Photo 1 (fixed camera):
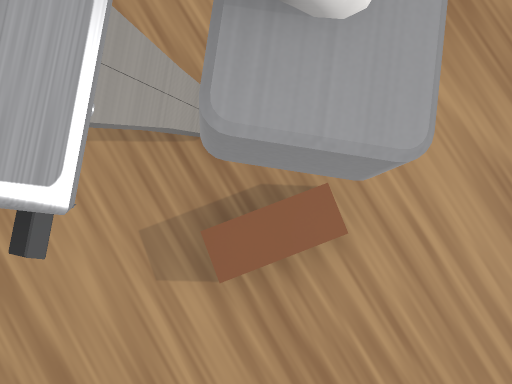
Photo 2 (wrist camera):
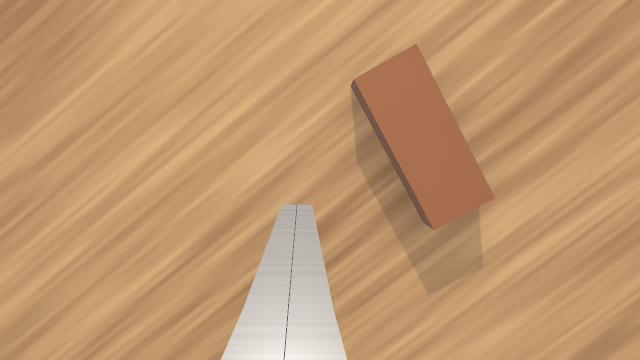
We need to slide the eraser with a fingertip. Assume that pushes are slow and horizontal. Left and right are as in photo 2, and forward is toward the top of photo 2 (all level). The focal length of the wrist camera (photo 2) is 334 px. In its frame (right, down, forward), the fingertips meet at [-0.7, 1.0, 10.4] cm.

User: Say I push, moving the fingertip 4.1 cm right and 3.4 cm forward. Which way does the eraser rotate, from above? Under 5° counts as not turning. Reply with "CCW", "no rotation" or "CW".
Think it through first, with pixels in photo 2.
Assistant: The push goes from [297, 210] to [431, 101].
In photo 2, it goes mostly right.
The center of mass is at [420, 139].
The push's line passes above the center of mass.
Pushing right, above the center of mass, turns it clockwise.
Answer: CW
